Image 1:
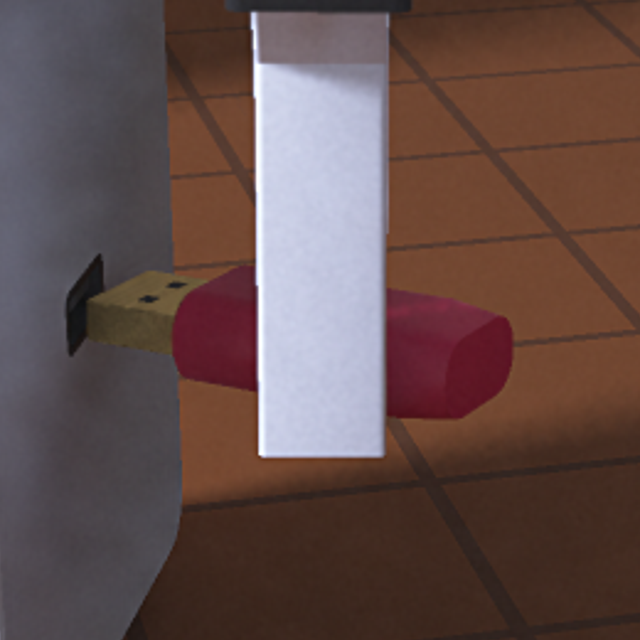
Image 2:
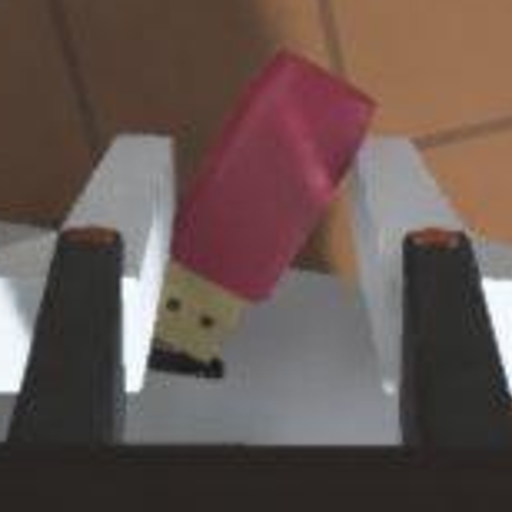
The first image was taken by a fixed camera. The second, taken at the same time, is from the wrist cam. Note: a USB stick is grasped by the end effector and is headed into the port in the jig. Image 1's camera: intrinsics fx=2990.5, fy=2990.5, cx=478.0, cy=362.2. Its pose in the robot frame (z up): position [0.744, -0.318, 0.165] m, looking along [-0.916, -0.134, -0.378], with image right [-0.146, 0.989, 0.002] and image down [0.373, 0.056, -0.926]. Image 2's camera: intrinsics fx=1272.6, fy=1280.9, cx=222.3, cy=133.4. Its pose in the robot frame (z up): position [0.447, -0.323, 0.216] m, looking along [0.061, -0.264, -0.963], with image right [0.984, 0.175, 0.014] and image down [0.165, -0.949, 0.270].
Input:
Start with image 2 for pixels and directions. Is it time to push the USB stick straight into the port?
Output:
No. Swing the USB stick's tail end 19.4 deg left, pivoting on its tip. Turn it 2.5 deg counterclockwise, as seen from its tail end. Move the USB stick 1 mm right. Then push it straight in.
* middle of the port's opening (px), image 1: [85, 304]
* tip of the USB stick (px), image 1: [118, 304]
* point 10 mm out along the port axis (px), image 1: [177, 309]
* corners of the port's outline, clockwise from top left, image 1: [99, 261], [101, 305], [70, 348], [68, 302]
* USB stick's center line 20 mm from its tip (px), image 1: [279, 332]
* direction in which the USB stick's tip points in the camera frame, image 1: [-0.89, -0.15, 0.44]
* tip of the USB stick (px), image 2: [171, 339]
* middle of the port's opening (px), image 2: [173, 362]
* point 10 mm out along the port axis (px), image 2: [185, 297]
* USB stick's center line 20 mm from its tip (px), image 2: [241, 222]
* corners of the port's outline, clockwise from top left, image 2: [130, 347], [217, 361], [217, 377], [128, 363]
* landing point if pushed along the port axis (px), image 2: [167, 360]
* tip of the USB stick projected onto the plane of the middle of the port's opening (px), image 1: [87, 302]
